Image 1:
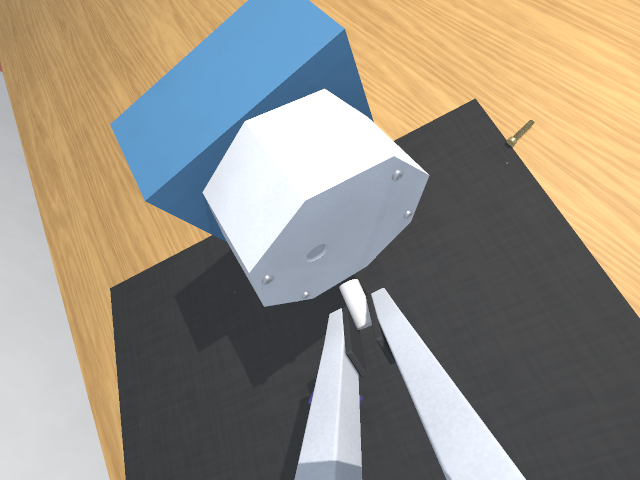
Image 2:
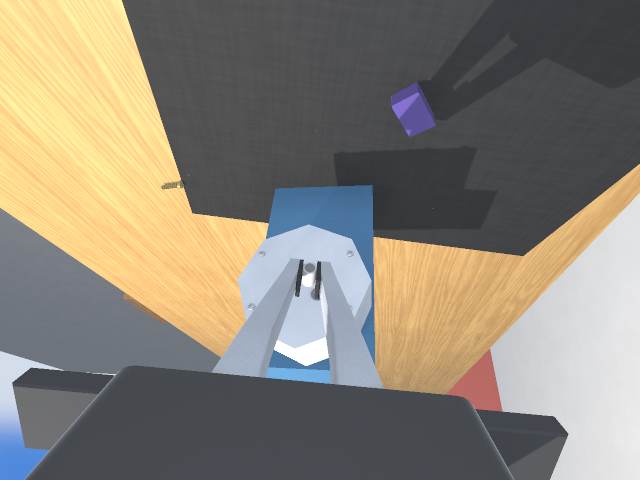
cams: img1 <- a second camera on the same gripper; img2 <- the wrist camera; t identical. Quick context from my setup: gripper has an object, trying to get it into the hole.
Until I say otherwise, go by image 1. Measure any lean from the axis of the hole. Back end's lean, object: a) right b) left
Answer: b
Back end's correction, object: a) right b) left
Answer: a
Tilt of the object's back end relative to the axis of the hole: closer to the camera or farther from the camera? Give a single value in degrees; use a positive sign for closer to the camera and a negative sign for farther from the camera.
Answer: -2
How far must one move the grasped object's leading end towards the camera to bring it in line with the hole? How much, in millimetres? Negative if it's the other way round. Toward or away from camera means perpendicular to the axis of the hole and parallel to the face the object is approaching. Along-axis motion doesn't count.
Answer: -0.9
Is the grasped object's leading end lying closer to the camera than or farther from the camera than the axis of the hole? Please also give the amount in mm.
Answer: 0.9 mm closer
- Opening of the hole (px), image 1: [317, 252]
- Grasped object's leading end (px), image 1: [348, 283]
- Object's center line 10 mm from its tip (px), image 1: [360, 310]
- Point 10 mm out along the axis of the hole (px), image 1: [331, 273]
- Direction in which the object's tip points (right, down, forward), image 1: [-0.37, -0.84, 0.41]
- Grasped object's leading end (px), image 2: [308, 281]
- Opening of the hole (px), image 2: [317, 293]
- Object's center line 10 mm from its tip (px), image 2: [309, 272]
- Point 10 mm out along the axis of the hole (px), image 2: [315, 285]
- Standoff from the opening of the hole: 17.2 mm
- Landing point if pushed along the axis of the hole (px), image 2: [313, 294]
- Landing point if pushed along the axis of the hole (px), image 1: [322, 247]
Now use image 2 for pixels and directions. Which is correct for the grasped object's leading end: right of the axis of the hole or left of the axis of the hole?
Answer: Left
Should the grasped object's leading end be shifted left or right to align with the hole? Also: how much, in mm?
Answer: 2.7 mm right
